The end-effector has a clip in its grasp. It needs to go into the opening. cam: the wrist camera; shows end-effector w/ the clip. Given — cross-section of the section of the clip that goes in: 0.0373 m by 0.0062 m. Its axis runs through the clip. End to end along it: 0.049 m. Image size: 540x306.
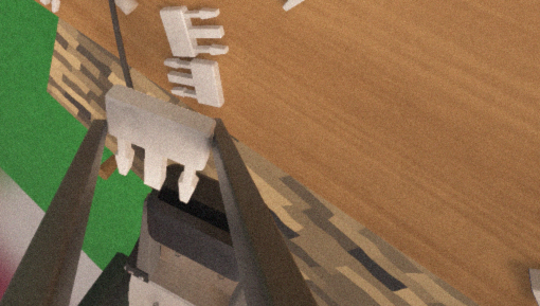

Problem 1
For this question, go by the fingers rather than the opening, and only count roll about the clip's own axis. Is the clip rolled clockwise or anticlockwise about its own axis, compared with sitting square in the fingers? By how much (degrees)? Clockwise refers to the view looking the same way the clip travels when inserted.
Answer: clockwise, 25°
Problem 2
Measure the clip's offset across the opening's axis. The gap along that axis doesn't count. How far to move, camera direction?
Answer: 6.3 mm toward the camera.
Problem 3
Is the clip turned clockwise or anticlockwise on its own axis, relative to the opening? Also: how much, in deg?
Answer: anticlockwise, 1°
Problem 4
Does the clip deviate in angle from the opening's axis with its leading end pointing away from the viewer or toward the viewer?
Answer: toward
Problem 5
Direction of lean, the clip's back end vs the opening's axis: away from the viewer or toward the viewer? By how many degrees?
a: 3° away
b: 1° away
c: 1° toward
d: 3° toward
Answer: a
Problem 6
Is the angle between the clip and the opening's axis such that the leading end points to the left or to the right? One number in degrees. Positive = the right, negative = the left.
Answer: -1
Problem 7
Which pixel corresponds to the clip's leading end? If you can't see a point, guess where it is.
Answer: [154, 181]
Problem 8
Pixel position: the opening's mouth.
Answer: [198, 209]
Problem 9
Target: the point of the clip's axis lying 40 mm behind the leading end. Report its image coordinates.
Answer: [158, 123]
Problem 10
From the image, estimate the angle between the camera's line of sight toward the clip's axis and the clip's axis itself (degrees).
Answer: 31°
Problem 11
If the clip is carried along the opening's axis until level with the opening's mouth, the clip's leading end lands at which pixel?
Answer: [154, 191]
